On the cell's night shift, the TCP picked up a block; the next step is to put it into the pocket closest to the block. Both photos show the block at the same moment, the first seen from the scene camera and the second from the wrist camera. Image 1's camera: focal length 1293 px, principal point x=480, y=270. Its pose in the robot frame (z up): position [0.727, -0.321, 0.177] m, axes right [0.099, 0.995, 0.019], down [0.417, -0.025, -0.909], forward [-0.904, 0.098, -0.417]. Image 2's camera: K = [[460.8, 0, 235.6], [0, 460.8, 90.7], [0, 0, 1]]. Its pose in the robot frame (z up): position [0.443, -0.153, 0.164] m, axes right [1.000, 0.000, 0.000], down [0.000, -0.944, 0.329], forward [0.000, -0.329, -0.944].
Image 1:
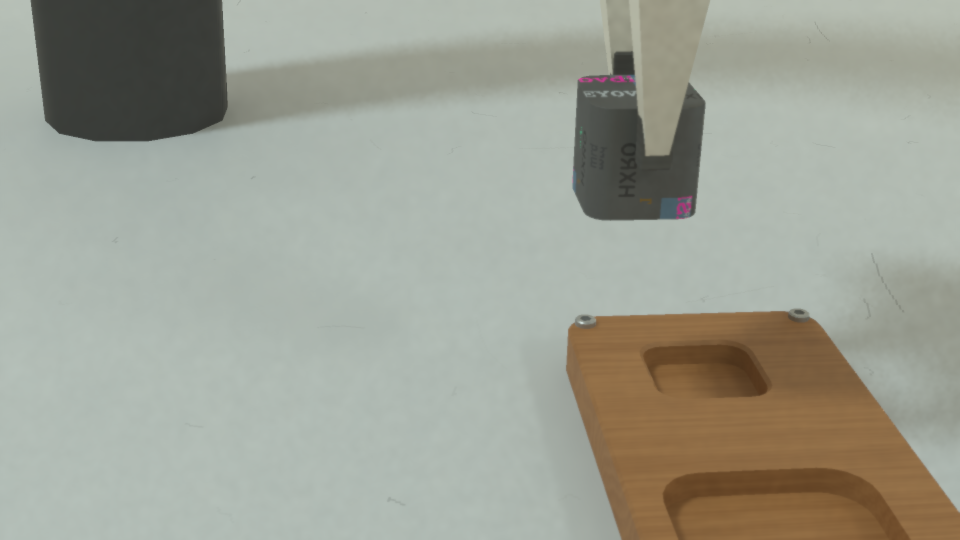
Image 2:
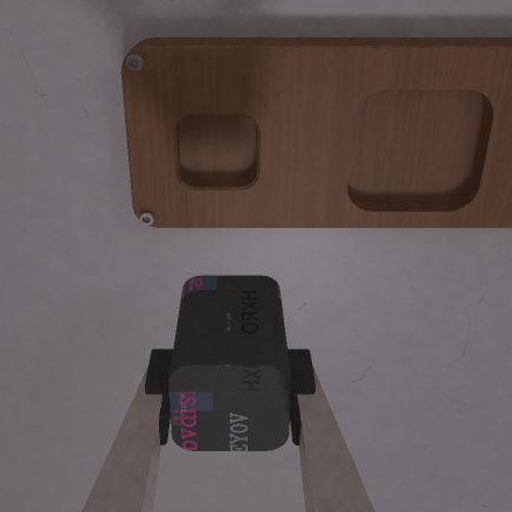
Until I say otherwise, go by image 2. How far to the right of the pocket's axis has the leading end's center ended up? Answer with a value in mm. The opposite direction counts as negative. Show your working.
Leading end at x=231, y=314, pocket at x=217, y=153
Gap along the axis ≈ 50.5 mm
Pushed straight in, it lands at x=232, y=210
Its miss has a component of 17.6 px to the right
Scale that way ≈ 2.69 px/mm
Offset = 17.6 / 2.69 = 6.5 mm
Answer: 6.5
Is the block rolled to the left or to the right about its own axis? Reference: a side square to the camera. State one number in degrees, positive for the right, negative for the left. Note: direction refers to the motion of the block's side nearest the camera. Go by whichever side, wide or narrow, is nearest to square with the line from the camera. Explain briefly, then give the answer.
Across its leading end, its midline runs from x=183, y=314 to x=279, y=314
Square to the camera, that would run from x=183, y=313 to x=279, y=314
So it's rolled about 1° to the left
Answer: -1
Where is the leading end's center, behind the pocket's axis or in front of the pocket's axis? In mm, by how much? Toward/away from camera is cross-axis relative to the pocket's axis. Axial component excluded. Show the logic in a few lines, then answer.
Image 2: leading end at x=231, y=314, pocket at x=217, y=153
Image 1: leading end at x=632, y=199, pocket at x=704, y=368
Let g be the gap along the axis, d the offset away from image 2's camera, and s the offset to the right in image 2
s ≈ 6.6 mm
In image 2 it looks 43.7 mm out along the axis: 0.45 g + 0.89 d - 0.04 s = 43.7
In image 1 it looks 38.6 mm out along the axis: 0.88 g - 0.12 d - 0.46 s = 38.6
Solving: g = 50.6 mm, d = 23.8 mm
Answer: 23.8 mm behind
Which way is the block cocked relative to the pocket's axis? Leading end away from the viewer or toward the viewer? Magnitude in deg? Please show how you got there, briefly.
Leading end at x=231, y=314
20 mm back along its center line: x=230, y=380
If it were straight, that would be at x=230, y=380
The difference has a component of 0.0 px away from the viewer
At about 3.12 px/mm, that's 0.0 / 3.12 = 0.0 mm
Its tail end leans asin(0.0 / 20) = 0° that way
Answer: 0 degrees
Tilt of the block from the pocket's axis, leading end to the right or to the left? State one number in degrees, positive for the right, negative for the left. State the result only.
0
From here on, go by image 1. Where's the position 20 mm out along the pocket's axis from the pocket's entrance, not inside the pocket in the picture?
x=711, y=299
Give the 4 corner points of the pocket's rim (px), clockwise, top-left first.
x=638, y=343, x=742, y=340, x=774, y=393, x=662, y=397
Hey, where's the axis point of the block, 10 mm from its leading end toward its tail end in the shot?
x=635, y=160
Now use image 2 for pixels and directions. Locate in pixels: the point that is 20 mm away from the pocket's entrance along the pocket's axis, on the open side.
x=215, y=181
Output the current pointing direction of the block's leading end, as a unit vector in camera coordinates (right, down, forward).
[0.00, -0.33, 0.94]
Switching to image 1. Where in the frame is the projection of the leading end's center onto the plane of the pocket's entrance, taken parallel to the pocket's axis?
x=619, y=381
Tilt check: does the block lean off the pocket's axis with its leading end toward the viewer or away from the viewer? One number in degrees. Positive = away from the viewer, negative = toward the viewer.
0
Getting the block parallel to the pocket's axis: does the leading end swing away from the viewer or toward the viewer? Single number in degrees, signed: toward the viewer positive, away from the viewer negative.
0
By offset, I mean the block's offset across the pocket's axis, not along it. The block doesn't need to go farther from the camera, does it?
Yes, it does.
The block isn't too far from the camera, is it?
No, it isn't.
